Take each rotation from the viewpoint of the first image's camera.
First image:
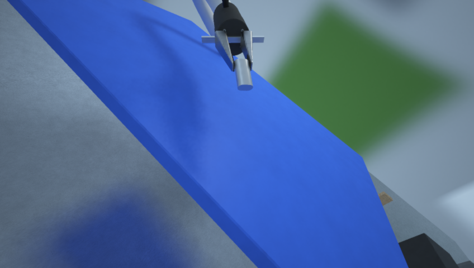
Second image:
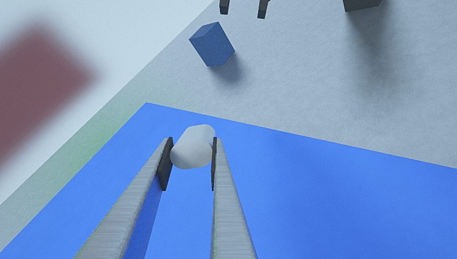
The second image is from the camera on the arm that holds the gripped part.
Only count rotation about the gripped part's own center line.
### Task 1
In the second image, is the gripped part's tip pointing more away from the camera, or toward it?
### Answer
away
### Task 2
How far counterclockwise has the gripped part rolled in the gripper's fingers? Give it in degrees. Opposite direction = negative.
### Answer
-9
